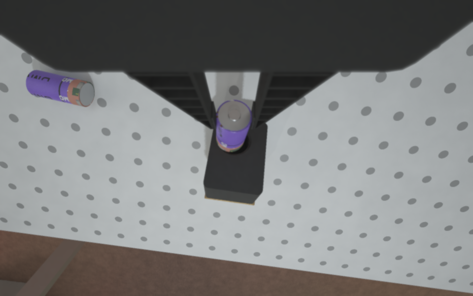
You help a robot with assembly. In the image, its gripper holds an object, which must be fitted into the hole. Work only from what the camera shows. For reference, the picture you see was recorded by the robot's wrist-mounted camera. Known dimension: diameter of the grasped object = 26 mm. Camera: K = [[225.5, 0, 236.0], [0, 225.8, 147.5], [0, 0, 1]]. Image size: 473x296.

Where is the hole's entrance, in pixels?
(234, 139)
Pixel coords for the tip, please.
(230, 138)
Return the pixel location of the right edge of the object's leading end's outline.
(243, 140)
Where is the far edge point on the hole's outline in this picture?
(236, 126)
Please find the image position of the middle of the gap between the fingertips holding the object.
(233, 121)
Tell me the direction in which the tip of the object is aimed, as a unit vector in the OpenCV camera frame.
[-0.09, 0.29, 0.95]
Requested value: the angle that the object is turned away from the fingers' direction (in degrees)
7°
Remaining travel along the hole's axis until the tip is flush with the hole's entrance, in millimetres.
1.6 mm
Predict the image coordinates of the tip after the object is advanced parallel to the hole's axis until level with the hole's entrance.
(230, 139)
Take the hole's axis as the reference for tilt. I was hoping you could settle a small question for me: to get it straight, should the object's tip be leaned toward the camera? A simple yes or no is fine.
Yes
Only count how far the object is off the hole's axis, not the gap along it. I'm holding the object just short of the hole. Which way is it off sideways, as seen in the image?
Left.
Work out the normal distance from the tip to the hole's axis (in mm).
4.2 mm
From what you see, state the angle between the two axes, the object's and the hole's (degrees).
7°
